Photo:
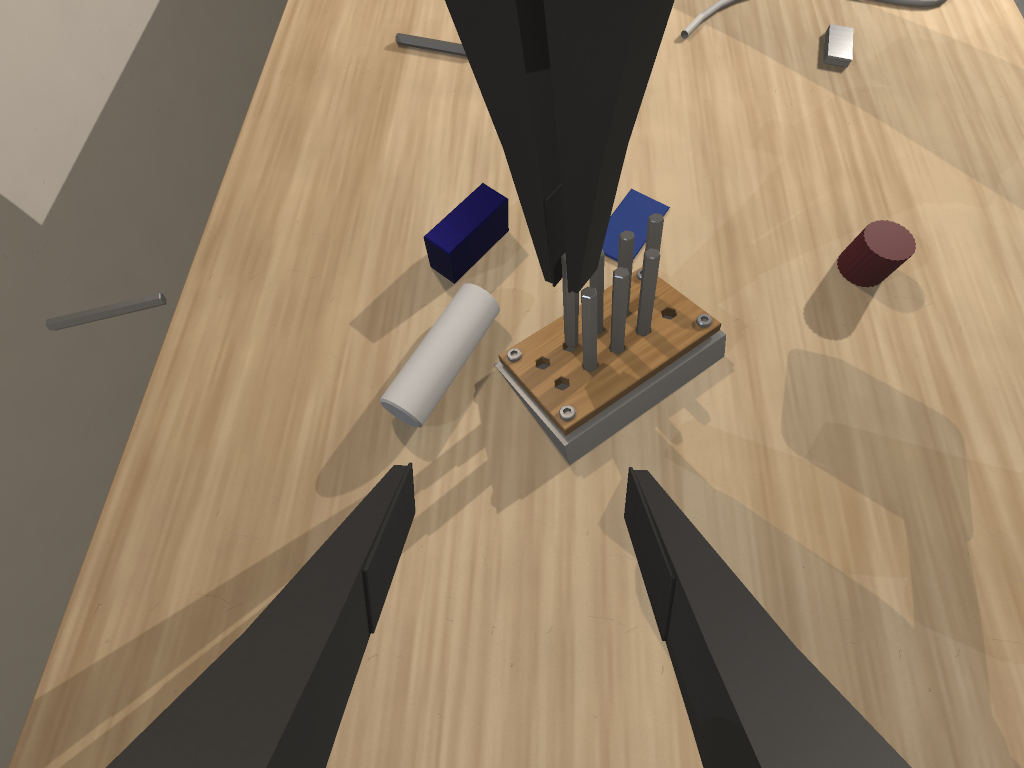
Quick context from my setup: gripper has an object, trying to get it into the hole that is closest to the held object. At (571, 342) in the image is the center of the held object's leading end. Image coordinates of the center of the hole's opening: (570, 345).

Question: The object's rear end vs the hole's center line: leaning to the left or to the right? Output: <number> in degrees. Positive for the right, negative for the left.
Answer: 1

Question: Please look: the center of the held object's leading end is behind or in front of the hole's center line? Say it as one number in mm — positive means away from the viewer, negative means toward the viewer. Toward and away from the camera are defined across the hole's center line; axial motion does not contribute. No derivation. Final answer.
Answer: 1

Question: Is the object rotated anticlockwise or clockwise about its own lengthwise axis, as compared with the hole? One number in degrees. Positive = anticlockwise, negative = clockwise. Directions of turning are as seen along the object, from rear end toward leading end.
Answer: 21

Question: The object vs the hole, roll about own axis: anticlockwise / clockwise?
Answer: Anticlockwise

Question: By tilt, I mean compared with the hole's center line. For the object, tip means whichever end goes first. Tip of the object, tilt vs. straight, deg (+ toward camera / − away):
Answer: -2°
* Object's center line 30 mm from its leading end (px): (570, 298)
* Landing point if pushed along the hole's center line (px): (571, 344)
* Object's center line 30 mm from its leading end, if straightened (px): (568, 296)
